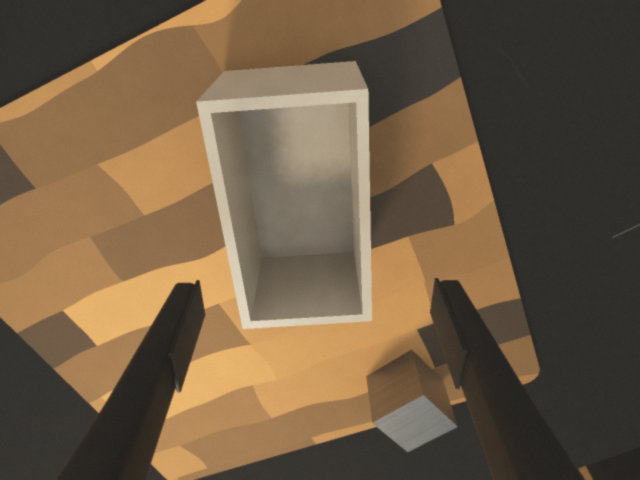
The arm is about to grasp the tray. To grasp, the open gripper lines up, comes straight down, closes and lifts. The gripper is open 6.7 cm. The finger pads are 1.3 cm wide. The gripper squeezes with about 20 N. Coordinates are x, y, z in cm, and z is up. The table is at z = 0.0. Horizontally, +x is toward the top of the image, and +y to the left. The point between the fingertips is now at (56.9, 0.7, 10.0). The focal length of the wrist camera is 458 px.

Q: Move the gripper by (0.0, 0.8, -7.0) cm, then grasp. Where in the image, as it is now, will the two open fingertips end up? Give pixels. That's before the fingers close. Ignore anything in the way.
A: (219, 195) and (377, 193)

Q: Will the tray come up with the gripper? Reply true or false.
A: true
